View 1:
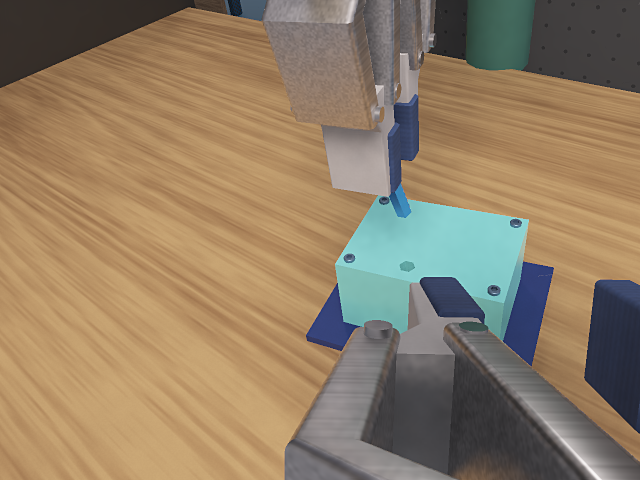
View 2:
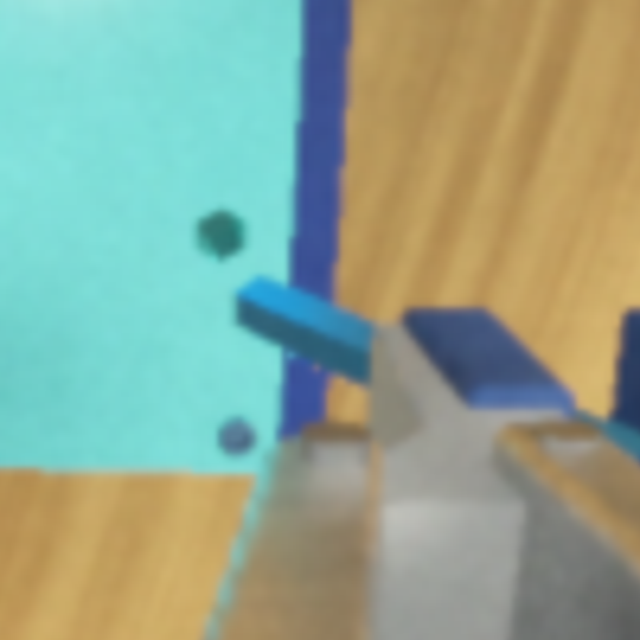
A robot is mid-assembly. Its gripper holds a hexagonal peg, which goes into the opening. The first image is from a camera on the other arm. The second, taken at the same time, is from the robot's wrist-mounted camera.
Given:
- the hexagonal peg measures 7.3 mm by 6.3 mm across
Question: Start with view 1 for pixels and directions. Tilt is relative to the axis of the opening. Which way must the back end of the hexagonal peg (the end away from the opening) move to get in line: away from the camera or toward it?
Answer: Away from the camera
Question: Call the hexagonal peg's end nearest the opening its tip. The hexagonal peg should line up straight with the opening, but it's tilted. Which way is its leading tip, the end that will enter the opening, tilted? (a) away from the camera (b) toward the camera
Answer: a
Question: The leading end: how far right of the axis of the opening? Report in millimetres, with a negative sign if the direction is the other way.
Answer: -1
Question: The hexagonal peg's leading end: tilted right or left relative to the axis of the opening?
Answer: Right
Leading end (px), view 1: (403, 211)
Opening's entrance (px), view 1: (407, 266)
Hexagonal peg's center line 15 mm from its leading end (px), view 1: (397, 195)
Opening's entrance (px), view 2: (220, 235)
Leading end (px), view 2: (255, 304)
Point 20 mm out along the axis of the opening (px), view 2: (238, 271)
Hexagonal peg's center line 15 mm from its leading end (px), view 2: (336, 341)
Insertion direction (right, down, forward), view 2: [0.02, -0.20, 0.98]
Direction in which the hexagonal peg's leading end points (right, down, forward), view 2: [-0.43, -0.20, 0.88]
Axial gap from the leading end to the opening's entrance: 34 mm
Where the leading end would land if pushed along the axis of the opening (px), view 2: (223, 238)
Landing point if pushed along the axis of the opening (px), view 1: (405, 266)
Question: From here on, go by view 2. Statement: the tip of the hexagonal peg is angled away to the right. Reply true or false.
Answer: false
